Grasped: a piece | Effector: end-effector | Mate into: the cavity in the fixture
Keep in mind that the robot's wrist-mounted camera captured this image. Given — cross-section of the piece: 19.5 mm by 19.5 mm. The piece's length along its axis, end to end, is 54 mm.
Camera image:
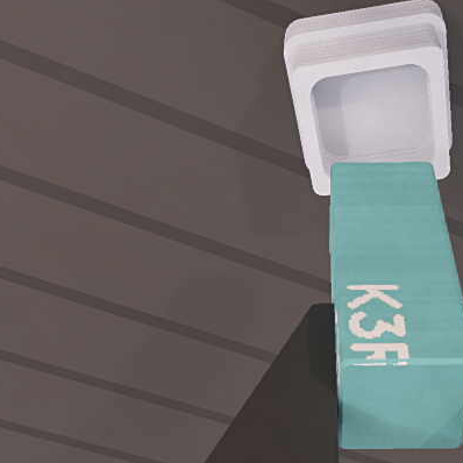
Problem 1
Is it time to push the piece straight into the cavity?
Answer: Not yet. Turn the piece 9.4° anticlockwise, as seen from its back end. Then slide it straight in.
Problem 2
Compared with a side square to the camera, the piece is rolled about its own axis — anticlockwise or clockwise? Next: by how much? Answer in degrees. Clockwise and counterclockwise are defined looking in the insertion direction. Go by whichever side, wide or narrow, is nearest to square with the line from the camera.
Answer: Clockwise, 9.0°
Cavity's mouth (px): (374, 126)
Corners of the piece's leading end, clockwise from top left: (333, 163), (430, 163), (421, 241), (332, 242)
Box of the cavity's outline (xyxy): [306, 60, 436, 184]
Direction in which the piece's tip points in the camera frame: [-0.01, -0.68, 0.73]
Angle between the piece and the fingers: 0.7°
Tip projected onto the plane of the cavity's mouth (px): (371, 133)
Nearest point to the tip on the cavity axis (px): (382, 196)
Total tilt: 0.6°
